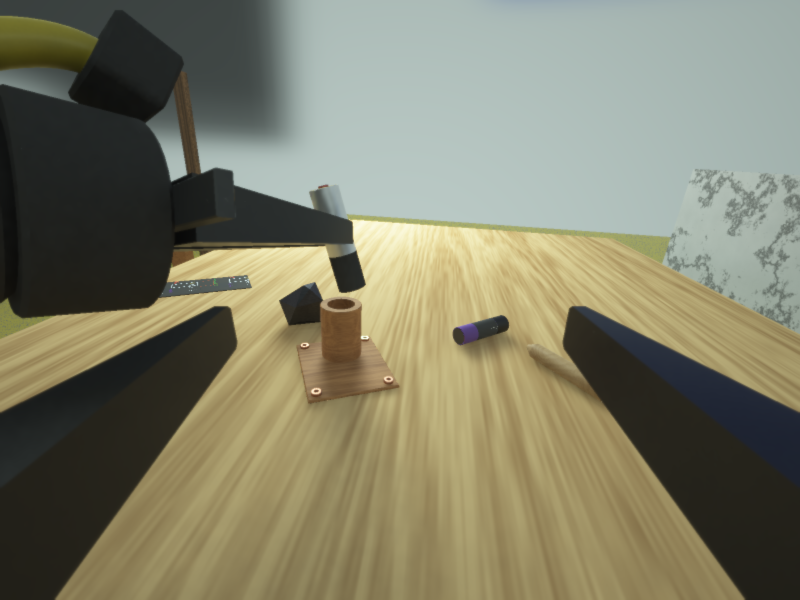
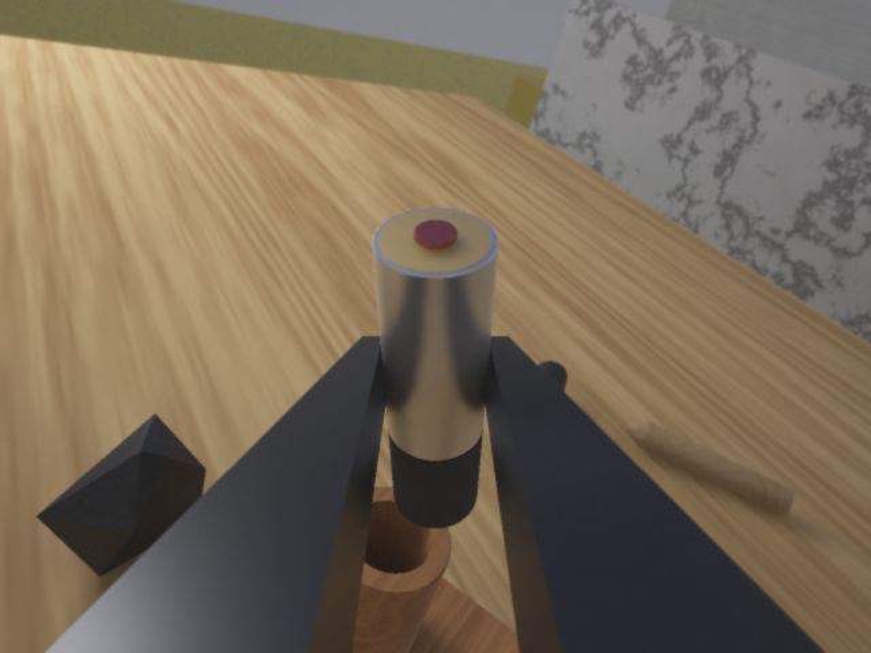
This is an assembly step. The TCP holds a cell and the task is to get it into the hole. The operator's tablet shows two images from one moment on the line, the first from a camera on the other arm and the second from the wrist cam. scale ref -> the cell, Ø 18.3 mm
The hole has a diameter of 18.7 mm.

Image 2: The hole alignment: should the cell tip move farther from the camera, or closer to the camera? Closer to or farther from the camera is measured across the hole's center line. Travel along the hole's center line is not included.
closer
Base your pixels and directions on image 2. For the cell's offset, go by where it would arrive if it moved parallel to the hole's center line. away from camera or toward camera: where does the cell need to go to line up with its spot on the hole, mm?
toward camera, 5 mm
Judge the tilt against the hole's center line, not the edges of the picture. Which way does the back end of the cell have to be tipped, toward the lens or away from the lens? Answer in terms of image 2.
Away from the lens
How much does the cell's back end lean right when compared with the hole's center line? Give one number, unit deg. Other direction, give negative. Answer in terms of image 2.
-12
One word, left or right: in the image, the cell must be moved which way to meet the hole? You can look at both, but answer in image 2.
left
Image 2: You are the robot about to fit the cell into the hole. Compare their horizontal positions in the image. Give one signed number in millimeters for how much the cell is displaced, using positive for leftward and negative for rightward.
-6 mm
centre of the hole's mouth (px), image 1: (341, 303)
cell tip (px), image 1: (352, 288)
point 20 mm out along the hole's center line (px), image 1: (340, 275)
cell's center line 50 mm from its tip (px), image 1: (330, 212)
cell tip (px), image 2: (435, 491)
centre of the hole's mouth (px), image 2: (391, 535)
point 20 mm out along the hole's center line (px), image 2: (412, 475)
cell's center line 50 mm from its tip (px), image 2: (435, 316)
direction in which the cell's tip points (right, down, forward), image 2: [0.00, 0.75, 0.66]
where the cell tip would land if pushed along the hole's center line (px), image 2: (422, 525)
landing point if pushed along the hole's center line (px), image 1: (352, 305)
